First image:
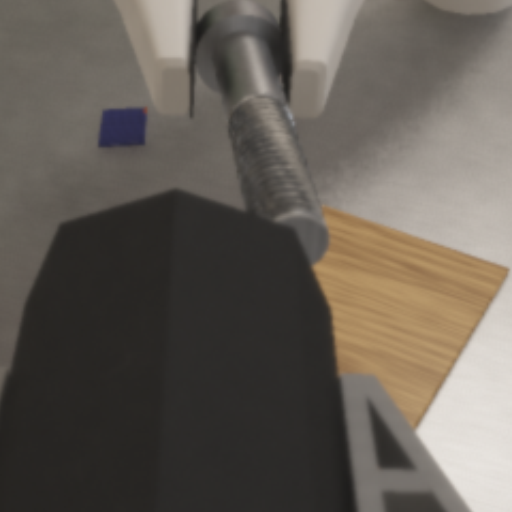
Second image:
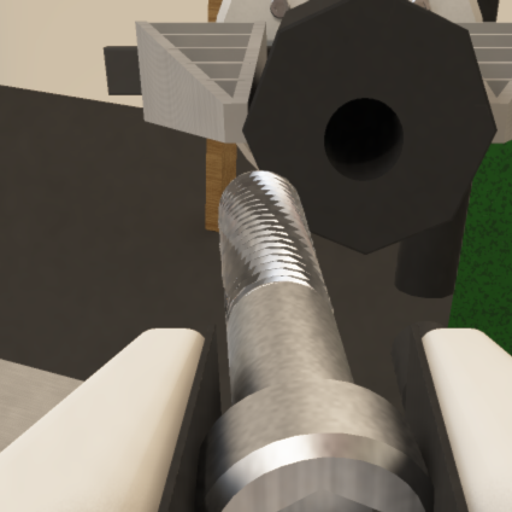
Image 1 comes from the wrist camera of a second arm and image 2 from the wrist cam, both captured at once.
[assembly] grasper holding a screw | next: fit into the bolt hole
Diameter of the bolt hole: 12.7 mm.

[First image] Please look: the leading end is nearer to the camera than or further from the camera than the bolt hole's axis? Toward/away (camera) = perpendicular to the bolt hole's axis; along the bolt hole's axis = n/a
further
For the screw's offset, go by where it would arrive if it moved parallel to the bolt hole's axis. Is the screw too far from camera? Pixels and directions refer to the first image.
Yes
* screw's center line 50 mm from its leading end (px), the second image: (293, 397)
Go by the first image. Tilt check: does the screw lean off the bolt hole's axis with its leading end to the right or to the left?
right
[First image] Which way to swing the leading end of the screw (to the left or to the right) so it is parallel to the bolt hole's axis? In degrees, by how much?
left, 6.9°
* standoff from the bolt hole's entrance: 19.8 mm
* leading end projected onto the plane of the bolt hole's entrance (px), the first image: (299, 343)
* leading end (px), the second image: (259, 210)
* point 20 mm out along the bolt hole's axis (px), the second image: (371, 168)
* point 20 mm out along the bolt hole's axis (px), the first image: (189, 213)
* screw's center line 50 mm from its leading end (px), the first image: (249, 86)
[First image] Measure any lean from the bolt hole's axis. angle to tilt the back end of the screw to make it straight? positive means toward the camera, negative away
+4.7°
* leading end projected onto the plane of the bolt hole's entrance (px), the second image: (266, 177)
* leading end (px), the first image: (292, 245)
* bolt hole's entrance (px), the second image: (363, 140)
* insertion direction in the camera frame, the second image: [0.00, -0.50, 0.87]
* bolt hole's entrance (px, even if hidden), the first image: (185, 311)
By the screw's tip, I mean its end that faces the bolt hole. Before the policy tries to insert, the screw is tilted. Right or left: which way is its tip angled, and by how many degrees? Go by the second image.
Left, 6.7 degrees
